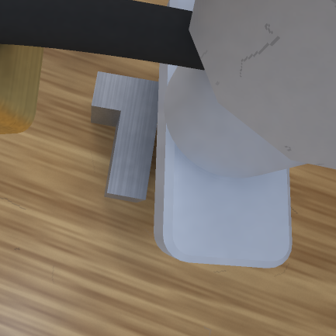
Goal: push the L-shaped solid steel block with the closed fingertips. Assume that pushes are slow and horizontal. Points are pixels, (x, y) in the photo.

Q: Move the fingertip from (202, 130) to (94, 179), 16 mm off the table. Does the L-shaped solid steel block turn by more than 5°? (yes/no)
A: yes
